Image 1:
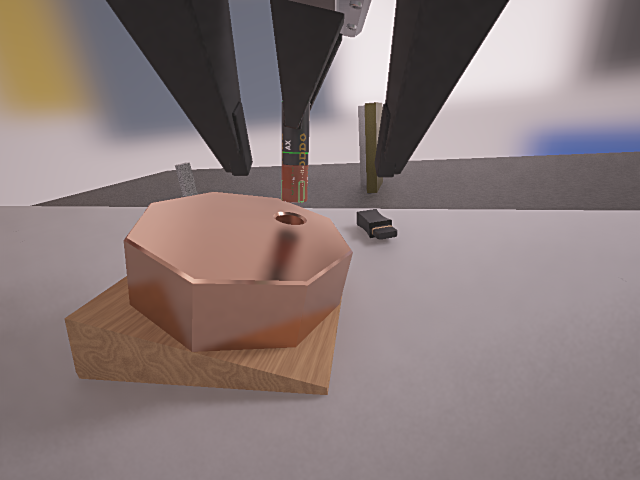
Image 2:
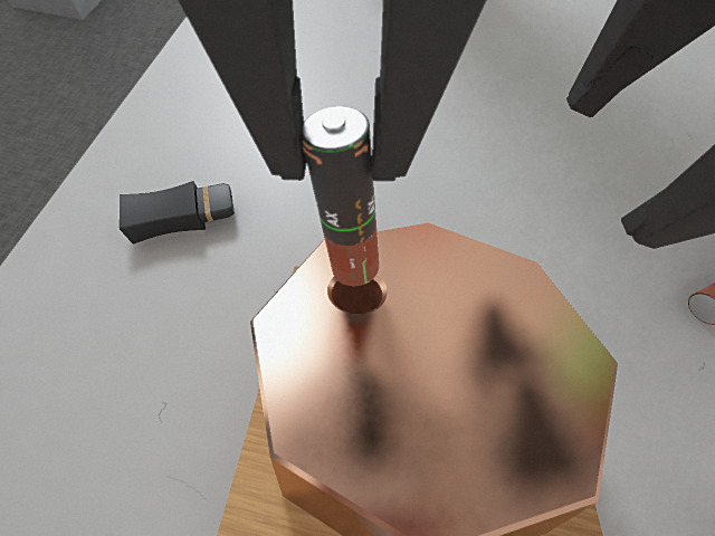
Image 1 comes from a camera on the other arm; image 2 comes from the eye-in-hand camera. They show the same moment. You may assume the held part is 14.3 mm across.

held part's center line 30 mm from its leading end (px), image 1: [295, 143]
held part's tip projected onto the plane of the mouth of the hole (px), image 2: [354, 288]
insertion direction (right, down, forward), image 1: [-0.18, 0.89, 0.41]
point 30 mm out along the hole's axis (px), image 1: [298, 165]
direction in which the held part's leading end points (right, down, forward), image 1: [-0.04, 0.95, 0.30]
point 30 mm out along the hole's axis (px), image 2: [361, 217]
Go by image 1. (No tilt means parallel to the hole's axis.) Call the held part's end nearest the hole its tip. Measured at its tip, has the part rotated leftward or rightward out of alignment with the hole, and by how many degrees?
Rightward, 8°
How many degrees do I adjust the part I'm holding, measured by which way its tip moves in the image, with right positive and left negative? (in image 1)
-8°
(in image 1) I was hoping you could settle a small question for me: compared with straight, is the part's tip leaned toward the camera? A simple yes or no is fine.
Yes
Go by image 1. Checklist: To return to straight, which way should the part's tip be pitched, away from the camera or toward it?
The tip should be pitched 7° away from the camera.
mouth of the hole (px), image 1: [290, 218]
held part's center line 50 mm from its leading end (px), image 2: [334, 126]
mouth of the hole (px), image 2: [357, 290]
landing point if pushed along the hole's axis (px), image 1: [291, 217]
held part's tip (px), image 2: [355, 266]
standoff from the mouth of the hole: 10.3 mm
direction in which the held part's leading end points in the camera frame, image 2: [0.10, 0.57, 0.82]
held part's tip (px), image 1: [294, 200]
